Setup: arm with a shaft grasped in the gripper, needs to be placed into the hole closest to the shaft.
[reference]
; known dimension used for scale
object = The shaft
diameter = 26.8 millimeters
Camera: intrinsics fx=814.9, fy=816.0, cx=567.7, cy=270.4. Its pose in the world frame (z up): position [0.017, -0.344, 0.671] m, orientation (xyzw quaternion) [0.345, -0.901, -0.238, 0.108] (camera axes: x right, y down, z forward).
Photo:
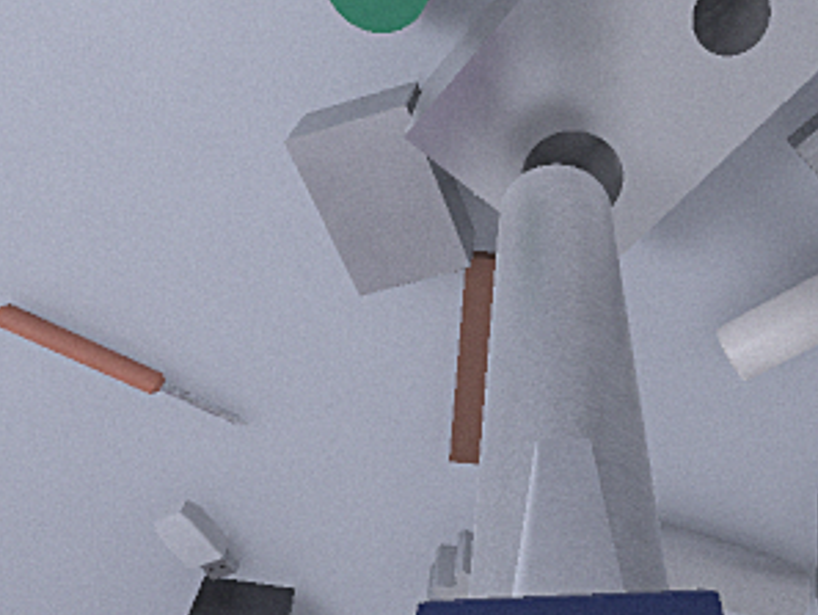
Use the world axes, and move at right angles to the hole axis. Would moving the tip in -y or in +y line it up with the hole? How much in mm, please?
-y, 2.7 mm
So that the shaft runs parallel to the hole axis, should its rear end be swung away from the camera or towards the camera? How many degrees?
towards, 3 degrees
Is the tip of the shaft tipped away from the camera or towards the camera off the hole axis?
towards
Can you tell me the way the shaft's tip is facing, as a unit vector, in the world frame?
[0.04, -0.04, -1.00]
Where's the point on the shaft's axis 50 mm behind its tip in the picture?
(560, 346)
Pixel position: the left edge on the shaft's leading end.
(500, 218)
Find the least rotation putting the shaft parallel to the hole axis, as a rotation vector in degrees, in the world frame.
[2, 2, 0]
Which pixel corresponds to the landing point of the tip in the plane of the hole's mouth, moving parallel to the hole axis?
(554, 176)
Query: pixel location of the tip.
(555, 215)
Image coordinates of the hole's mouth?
(572, 179)
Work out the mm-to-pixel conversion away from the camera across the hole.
3.5
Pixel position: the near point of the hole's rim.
(569, 130)
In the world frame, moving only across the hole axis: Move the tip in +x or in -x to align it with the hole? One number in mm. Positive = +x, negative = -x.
-4.1
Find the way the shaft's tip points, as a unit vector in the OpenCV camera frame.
[-0.03, -0.55, 0.83]
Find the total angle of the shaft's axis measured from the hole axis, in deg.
3 degrees
